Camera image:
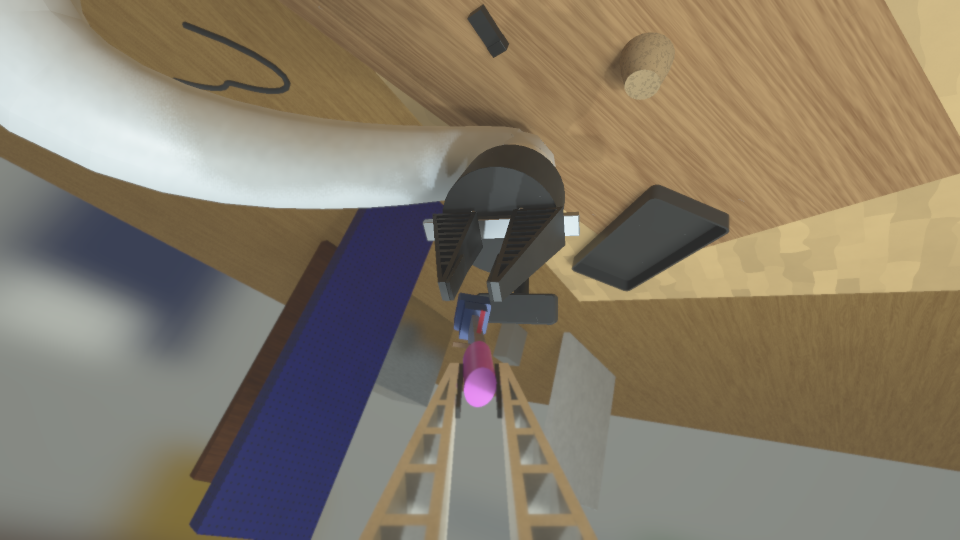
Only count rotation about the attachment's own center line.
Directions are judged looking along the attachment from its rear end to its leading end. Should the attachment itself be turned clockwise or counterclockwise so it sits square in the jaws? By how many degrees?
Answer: 10.9 degrees counterclockwise

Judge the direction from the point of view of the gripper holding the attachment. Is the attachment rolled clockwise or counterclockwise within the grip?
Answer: Clockwise

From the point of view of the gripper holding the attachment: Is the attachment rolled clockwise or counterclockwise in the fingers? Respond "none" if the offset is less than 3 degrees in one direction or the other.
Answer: Clockwise

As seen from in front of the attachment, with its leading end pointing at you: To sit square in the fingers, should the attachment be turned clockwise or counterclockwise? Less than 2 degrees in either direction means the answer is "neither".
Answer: Clockwise
